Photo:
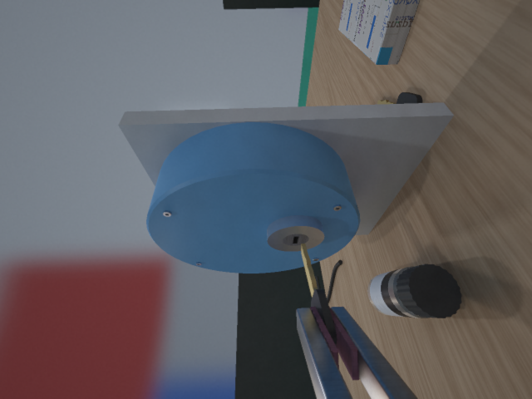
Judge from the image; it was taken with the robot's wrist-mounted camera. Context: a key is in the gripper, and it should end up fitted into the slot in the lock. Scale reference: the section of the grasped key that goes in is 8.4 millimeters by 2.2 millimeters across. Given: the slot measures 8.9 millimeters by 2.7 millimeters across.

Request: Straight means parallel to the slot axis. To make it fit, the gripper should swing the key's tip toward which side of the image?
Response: Right

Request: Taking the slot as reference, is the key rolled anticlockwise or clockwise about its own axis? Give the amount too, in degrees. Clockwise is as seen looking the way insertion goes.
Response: Hard to tell from this view: probably between 19 degrees clockwise and 12 degrees anticlockwise. A closer look or another angle would help.

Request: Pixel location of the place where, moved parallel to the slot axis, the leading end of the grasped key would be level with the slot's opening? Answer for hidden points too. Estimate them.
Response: (302, 239)

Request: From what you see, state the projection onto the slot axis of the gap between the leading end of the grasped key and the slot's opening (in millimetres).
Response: 3

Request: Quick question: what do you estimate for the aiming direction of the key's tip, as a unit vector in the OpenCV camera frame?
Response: [-0.11, -0.71, 0.70]

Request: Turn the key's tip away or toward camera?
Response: toward

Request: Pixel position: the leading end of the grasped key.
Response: (302, 244)

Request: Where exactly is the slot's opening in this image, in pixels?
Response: (295, 240)

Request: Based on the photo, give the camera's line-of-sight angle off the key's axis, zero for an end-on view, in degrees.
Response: 58

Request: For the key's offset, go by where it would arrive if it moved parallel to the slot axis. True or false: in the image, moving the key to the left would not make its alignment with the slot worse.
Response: True

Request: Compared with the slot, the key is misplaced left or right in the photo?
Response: Right

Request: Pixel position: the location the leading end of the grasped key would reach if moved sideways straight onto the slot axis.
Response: (296, 245)

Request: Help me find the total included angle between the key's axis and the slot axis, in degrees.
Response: 10
